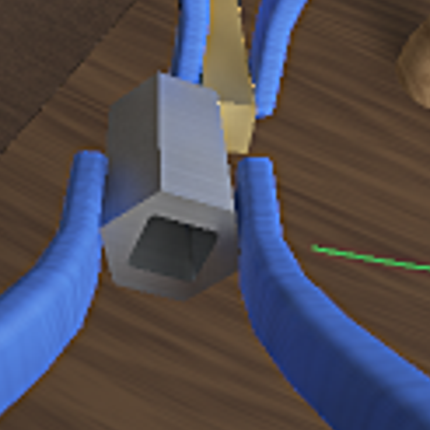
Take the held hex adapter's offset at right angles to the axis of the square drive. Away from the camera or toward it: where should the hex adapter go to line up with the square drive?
Away from it

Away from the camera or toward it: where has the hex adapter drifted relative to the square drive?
Toward it

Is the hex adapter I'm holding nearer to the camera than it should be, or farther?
It's nearer than it should be.

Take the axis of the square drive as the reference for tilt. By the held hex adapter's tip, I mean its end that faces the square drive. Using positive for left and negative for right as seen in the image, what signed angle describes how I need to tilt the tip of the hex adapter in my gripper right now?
-1.8°

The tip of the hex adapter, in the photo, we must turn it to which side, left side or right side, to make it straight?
right

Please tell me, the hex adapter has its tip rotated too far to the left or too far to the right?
Too far to the left.

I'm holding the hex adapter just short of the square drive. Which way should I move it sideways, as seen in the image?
Right.

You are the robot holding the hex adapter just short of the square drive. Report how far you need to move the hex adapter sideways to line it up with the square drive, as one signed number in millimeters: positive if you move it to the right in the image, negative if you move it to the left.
+10 mm

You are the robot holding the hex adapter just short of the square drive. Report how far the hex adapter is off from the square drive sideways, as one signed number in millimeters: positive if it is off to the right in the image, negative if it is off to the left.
-10 mm

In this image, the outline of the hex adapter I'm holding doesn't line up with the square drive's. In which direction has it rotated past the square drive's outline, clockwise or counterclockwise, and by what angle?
Clockwise, 13.1°.

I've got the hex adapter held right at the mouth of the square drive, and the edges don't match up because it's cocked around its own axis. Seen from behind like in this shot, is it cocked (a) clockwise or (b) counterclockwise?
a

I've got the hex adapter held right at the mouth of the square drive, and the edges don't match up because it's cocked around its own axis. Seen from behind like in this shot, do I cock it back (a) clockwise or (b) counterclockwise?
b

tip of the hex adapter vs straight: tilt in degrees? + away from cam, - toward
-2.0°

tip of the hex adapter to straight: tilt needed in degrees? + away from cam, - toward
+2.0°
